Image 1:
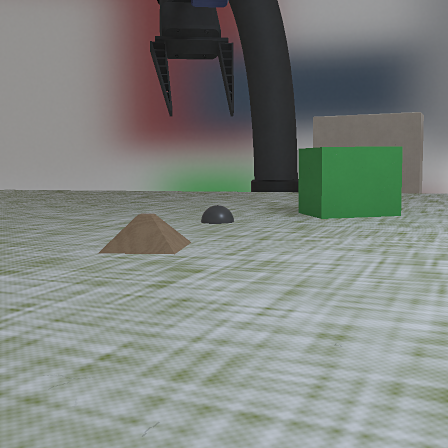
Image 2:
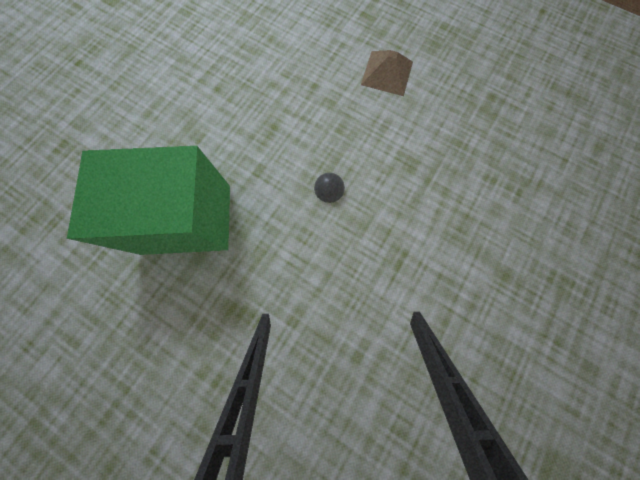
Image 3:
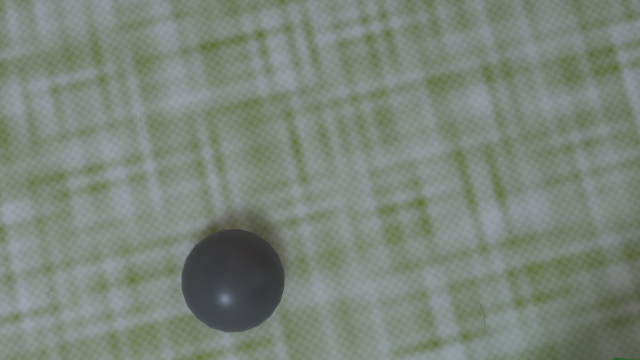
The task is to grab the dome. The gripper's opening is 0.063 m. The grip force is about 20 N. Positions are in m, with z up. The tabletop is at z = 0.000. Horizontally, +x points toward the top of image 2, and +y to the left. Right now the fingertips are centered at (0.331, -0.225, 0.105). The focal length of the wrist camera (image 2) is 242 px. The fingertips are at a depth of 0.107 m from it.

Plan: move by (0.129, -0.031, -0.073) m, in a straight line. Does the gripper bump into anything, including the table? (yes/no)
no

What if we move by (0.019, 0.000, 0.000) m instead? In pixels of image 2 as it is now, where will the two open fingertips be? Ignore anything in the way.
(271, 276) and (408, 274)

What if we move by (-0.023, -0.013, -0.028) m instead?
(303, 358) and (420, 357)
